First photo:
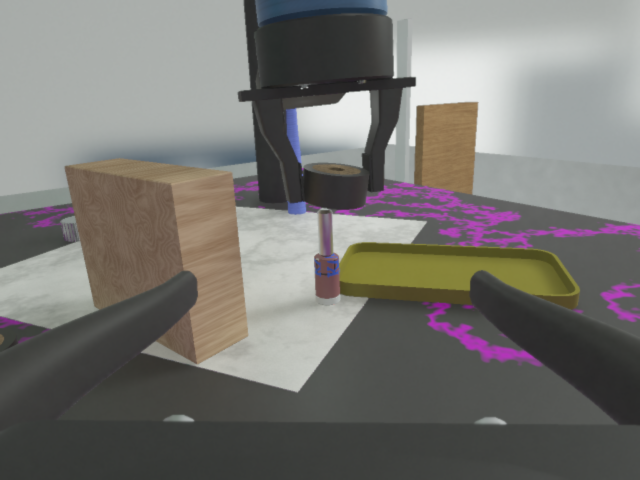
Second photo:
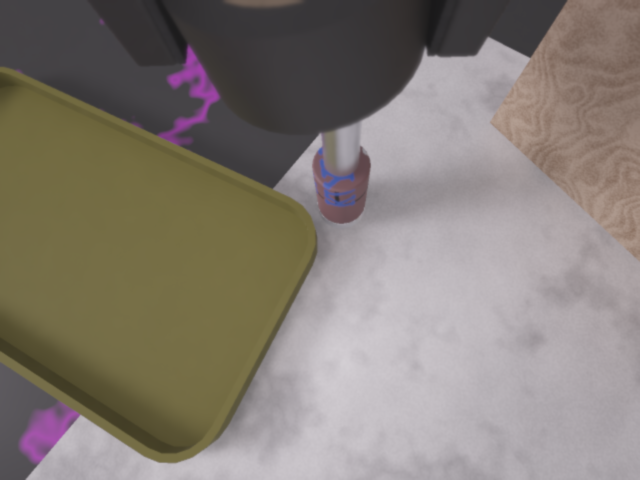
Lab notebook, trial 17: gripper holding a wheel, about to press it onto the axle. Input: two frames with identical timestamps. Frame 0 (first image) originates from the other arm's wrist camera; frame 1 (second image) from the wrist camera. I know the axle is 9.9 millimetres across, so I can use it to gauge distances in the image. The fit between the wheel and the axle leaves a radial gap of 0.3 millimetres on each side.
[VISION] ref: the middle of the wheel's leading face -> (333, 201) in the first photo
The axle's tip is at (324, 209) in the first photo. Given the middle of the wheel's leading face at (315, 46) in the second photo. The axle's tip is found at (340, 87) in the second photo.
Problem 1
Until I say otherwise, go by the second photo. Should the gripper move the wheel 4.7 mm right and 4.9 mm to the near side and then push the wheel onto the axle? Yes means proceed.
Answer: No. Tilt the wheel's upper end 6° right and 3° to the near side, pivoting on its leading end. Then make that move, and guide it straight on.
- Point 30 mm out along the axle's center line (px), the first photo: (323, 162)
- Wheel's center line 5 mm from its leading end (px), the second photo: (310, 23)
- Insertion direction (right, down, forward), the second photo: [0.06, 0.29, 0.96]
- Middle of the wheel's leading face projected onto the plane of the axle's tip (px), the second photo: (317, 68)
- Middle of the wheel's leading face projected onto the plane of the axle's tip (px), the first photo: (333, 210)
